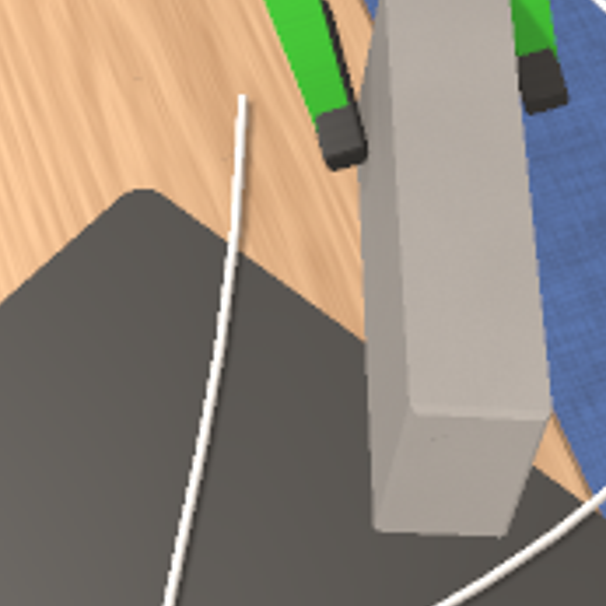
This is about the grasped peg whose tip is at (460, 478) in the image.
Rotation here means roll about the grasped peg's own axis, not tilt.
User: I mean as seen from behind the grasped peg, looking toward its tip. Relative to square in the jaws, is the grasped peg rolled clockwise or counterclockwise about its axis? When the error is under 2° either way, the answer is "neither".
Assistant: counterclockwise
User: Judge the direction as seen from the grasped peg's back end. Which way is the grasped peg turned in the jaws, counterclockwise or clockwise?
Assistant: counterclockwise
